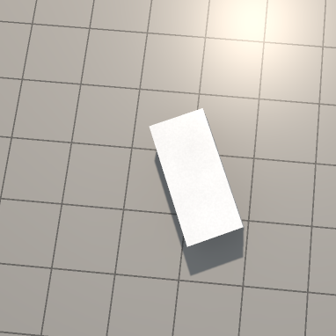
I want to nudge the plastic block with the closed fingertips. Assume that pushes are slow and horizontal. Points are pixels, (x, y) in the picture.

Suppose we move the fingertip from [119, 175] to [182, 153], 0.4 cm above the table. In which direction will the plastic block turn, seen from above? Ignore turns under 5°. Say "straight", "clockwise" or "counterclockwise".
clockwise
